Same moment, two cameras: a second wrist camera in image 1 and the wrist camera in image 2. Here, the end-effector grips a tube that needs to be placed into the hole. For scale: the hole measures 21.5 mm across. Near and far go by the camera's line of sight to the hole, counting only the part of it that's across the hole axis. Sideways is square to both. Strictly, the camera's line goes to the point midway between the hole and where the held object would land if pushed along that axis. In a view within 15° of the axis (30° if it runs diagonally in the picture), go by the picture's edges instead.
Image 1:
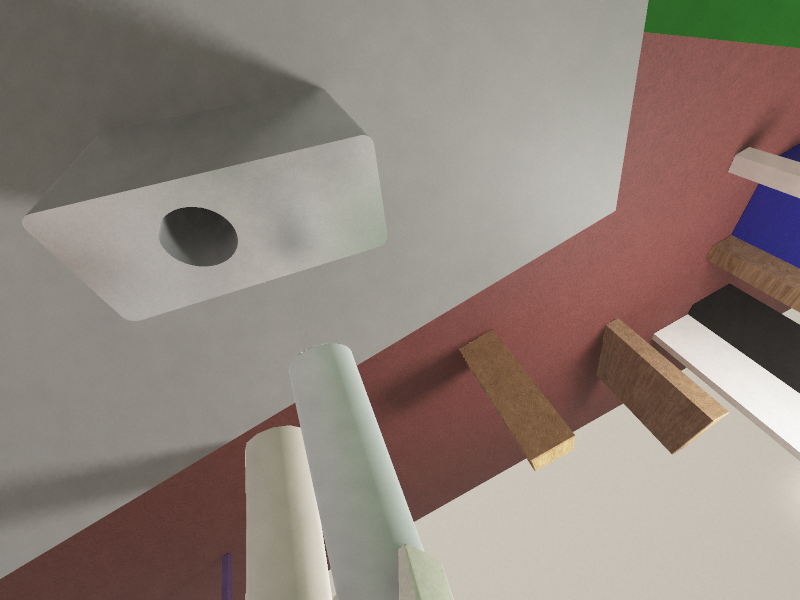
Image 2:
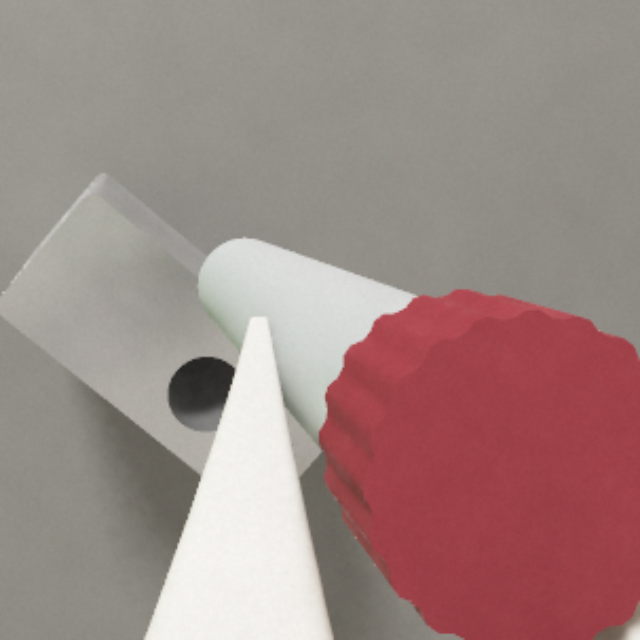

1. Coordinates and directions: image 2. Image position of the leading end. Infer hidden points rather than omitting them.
(243, 284)
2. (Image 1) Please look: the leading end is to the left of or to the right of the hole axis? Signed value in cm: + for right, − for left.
3.17
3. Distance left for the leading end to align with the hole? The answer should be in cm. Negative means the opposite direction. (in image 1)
3.17
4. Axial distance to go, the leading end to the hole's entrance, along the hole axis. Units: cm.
3.65 cm
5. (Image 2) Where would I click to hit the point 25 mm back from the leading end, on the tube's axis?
(273, 305)
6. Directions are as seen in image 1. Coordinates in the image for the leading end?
(320, 360)
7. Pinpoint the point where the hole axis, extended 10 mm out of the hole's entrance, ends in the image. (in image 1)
(197, 256)
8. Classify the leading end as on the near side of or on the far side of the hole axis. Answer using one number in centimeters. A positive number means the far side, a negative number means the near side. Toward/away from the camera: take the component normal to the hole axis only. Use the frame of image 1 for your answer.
2.44
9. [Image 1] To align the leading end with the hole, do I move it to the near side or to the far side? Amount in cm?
2.44 cm to the near side
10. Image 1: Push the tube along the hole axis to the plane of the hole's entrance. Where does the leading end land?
(303, 290)
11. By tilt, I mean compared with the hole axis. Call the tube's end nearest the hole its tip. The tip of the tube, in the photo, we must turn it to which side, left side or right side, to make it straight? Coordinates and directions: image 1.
right
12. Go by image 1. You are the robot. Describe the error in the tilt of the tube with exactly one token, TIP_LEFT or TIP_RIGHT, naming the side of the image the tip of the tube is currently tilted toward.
TIP_LEFT
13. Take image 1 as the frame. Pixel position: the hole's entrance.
(199, 238)
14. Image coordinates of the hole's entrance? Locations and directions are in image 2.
(206, 394)
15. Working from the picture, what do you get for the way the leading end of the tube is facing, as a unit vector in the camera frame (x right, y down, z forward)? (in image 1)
[-0.38, -0.71, 0.59]
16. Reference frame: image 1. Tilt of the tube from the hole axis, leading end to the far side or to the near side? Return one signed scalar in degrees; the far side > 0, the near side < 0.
-5
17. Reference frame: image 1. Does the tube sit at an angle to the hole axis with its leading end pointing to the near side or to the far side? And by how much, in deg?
5° to the near side
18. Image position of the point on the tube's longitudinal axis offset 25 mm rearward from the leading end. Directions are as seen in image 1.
(341, 433)
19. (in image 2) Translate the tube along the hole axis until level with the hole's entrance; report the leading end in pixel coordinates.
(221, 252)
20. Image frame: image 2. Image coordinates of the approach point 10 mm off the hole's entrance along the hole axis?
(210, 410)
